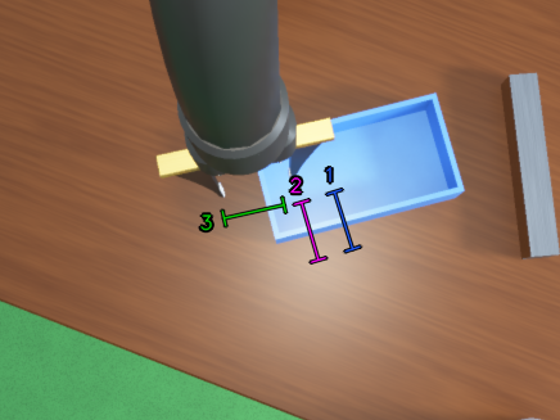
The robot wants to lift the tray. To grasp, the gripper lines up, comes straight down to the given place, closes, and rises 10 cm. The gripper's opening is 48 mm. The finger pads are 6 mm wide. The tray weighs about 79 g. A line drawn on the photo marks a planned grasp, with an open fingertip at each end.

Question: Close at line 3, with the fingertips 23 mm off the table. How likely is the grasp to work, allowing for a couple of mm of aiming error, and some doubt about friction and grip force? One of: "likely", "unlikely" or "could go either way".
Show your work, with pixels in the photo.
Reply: Open fingertips: [224, 218] and [284, 205]
Way in: clear.
The fingers overlap it by 9 mm from their tips.
Width at the pads: 3 mm
Once gripped, the pads press on it head-on.
Weight: about 79 g
Center of mass: [354, 171], 75 mm horizontally from the middle of where it's gripped
The pads can hold that.
Answer: likely
